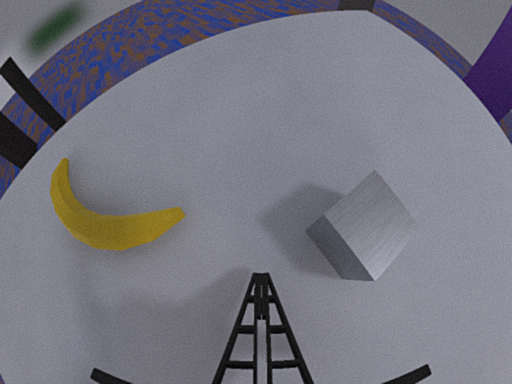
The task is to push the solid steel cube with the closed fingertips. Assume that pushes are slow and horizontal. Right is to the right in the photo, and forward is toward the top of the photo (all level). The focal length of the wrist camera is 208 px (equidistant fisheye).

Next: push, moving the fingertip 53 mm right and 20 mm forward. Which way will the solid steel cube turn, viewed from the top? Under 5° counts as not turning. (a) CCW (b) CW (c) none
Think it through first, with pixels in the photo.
The push goes from (260, 275) to (344, 238).
In the photo, it goes mostly right.
The center of mass is at (359, 229). Projected to the push's height, it's at (354, 232).
The push's line passes through the center of mass.
Pushing right, through the center of mass, slides it with almost no turn.
Answer: c
